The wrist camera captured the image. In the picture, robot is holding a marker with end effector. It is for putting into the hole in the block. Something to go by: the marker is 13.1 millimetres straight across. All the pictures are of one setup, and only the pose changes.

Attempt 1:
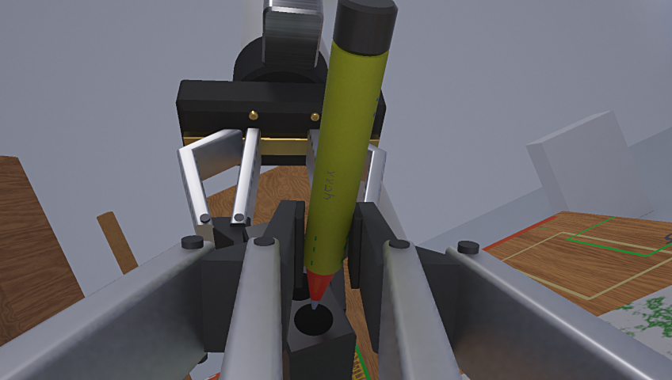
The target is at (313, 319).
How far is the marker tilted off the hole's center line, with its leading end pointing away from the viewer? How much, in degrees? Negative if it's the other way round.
0
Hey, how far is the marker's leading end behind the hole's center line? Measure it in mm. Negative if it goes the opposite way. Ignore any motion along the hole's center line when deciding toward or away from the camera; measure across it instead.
2
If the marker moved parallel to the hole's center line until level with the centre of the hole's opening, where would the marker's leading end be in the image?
(313, 313)

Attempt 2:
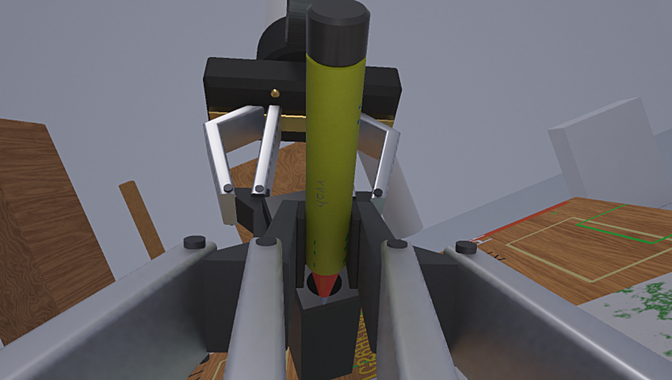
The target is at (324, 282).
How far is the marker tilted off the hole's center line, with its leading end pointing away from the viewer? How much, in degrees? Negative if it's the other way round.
2
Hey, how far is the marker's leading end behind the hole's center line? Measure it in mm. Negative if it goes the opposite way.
-14
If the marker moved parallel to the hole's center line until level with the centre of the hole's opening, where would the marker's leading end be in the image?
(323, 313)

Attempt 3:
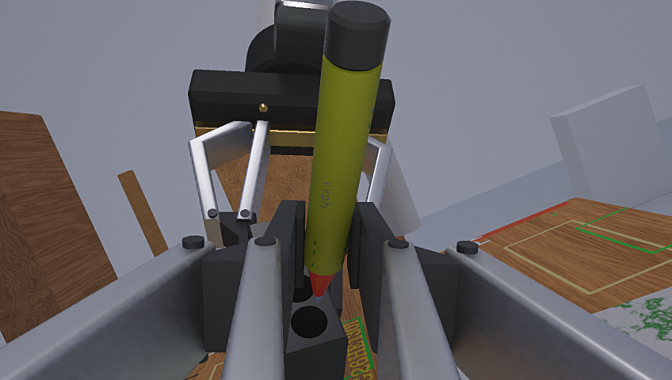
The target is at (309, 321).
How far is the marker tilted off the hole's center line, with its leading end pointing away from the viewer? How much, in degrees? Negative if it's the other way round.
1
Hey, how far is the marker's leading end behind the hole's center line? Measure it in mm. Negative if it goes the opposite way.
1
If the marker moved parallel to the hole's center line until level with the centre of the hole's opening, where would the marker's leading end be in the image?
(316, 320)

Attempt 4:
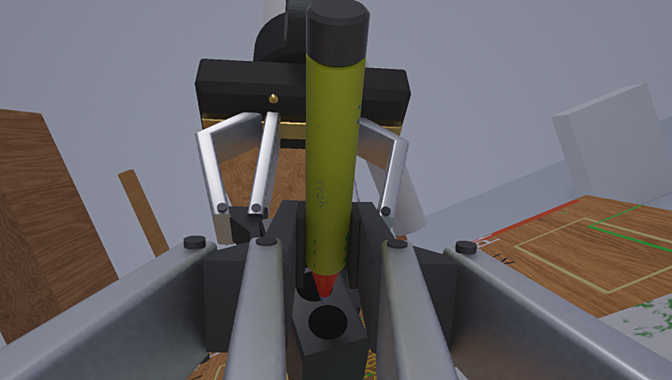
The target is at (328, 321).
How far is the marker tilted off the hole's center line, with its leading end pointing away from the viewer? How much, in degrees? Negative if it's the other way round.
0
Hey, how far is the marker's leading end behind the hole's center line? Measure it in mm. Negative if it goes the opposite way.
6
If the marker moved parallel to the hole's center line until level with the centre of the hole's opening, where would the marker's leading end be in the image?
(323, 306)

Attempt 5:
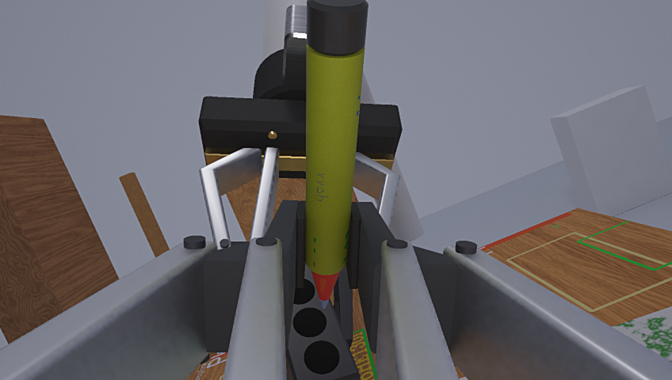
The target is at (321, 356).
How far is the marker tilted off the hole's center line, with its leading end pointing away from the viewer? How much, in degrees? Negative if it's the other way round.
-4
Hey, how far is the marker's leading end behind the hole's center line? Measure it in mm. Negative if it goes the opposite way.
5
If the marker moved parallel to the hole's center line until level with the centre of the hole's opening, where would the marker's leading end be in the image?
(321, 345)

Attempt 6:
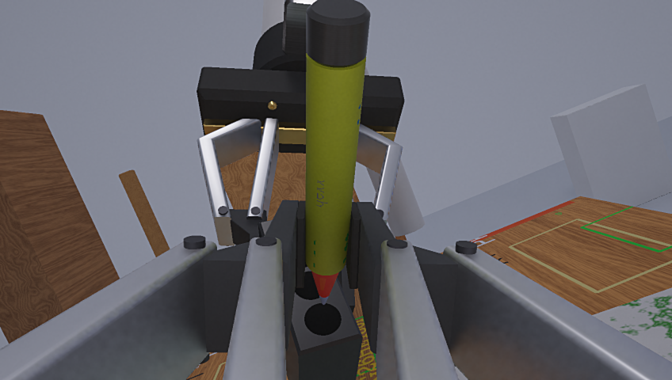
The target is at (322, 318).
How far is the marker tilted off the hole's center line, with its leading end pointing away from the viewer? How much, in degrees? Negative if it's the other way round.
0
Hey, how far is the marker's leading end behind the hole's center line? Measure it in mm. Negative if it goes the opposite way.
0
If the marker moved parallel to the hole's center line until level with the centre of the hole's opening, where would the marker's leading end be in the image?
(322, 318)
